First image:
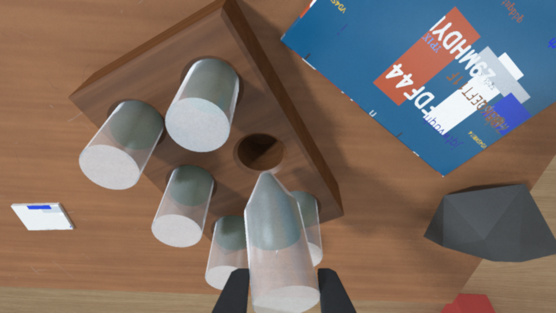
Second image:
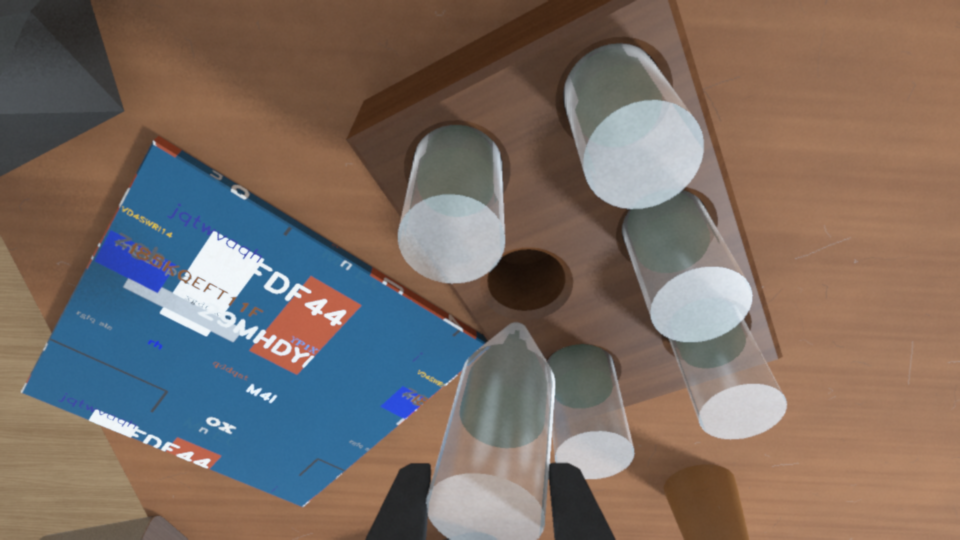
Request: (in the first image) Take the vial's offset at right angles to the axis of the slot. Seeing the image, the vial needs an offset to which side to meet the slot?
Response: The left
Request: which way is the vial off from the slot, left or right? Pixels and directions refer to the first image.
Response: right
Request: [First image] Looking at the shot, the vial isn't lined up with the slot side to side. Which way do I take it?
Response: Left
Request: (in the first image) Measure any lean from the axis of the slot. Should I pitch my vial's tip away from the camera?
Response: Yes.
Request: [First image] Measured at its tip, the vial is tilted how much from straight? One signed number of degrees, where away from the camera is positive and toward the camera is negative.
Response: -5.2°
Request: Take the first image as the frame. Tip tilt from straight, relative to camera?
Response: 5.2° toward the camera.
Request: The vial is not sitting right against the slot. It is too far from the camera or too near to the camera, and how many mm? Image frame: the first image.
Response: Too near to the camera, by 2.3 mm.
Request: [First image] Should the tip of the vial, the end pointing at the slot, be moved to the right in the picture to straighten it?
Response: Yes
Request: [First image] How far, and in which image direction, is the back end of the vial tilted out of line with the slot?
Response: 9.0° to the right
